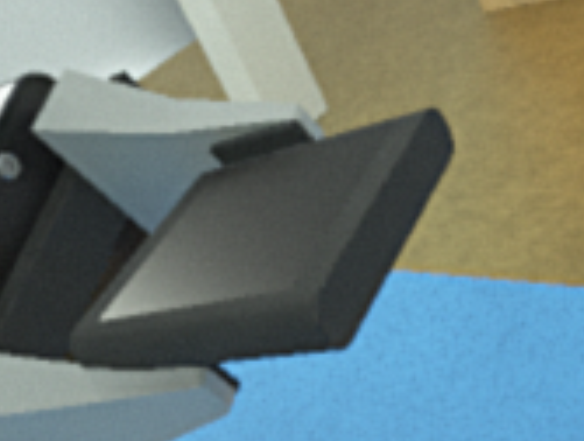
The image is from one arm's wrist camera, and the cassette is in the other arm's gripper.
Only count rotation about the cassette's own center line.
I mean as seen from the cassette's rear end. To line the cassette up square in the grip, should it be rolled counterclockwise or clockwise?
clockwise
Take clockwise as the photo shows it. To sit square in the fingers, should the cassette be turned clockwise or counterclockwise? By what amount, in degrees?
counterclockwise, 15.1°
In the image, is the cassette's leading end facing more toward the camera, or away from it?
toward
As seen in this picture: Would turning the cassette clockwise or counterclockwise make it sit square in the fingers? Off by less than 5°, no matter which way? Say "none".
counterclockwise
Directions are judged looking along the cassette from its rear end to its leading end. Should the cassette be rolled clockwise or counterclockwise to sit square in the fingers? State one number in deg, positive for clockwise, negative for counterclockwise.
15.1
